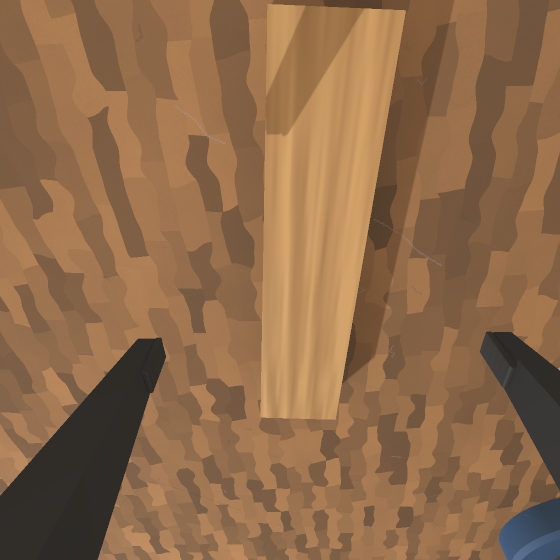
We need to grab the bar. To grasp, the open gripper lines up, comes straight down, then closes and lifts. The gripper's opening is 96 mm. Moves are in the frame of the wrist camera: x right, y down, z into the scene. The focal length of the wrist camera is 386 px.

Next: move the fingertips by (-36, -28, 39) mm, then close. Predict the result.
A finger hits the bar on the way in.

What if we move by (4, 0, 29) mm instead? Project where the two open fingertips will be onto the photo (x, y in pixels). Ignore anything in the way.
(196, 333) and (451, 328)

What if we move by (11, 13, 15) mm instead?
(208, 378) and (490, 373)

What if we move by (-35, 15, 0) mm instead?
(48, 395) and (364, 390)

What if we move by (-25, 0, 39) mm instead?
(131, 330) and (368, 325)

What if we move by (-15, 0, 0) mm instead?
(116, 346) and (433, 341)

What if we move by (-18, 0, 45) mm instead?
(154, 328) and (383, 324)
